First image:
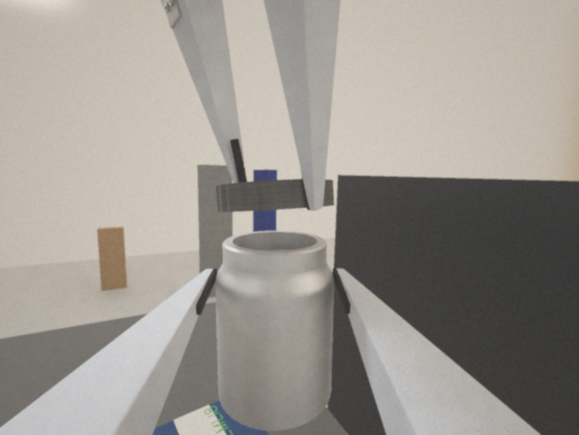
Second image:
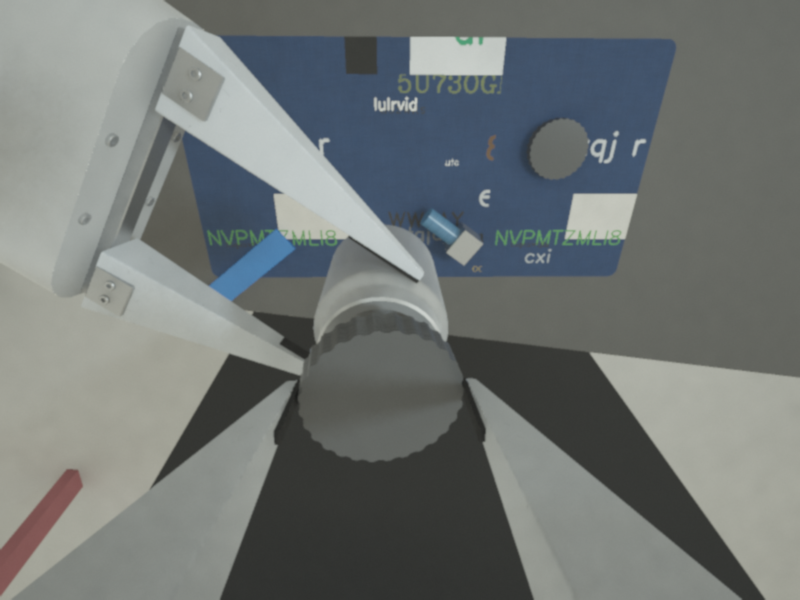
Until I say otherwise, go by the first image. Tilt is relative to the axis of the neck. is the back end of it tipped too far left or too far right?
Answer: left
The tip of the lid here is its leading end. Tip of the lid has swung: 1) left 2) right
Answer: 2
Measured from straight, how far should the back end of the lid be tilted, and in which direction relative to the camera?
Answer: 5°, toward the camera
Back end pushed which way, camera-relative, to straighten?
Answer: Toward the camera.
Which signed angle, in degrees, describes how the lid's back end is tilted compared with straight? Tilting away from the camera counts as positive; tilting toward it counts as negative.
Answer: +5°
